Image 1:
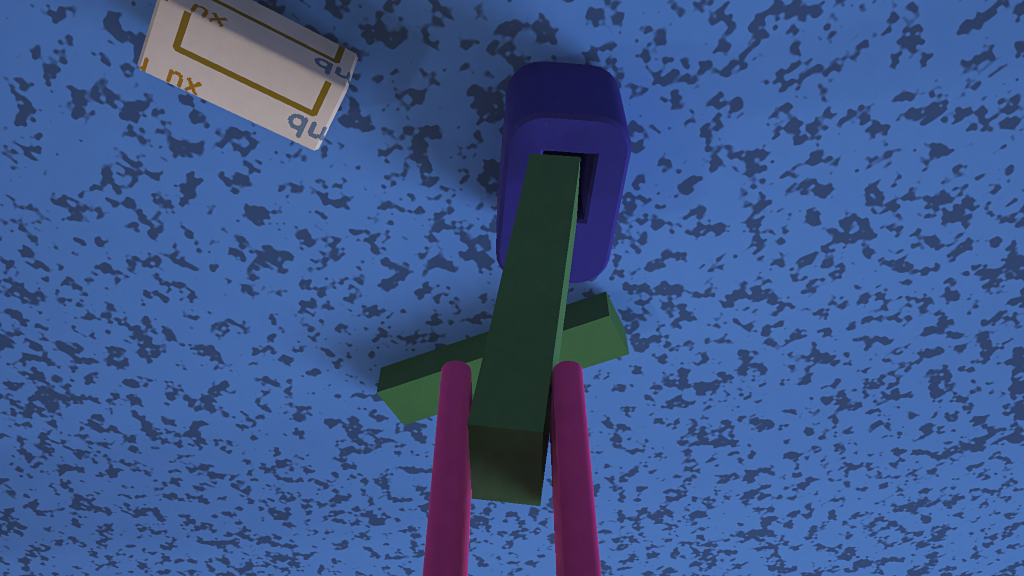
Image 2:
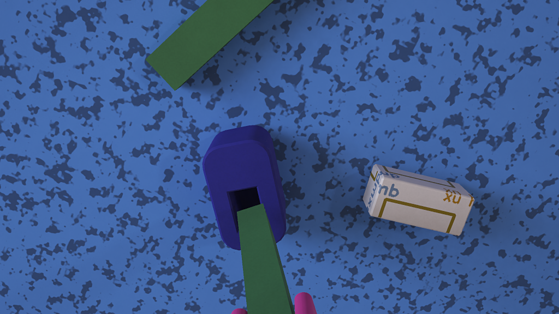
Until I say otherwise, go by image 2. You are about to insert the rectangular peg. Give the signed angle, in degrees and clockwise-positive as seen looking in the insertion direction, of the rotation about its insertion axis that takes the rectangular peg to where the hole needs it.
+5°
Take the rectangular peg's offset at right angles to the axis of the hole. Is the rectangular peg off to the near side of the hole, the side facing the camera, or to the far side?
far
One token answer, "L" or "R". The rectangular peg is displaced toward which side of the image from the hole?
R
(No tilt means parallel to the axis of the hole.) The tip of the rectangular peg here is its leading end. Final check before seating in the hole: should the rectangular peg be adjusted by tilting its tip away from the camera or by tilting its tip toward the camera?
It should be adjusted by tilting its tip 2° toward the camera.
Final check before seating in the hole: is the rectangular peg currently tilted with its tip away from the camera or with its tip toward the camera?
It is tilted with its tip 2° away from the camera.
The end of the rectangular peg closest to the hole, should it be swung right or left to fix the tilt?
It should be swung right.
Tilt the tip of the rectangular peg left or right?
Right
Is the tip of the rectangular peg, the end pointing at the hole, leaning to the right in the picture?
No
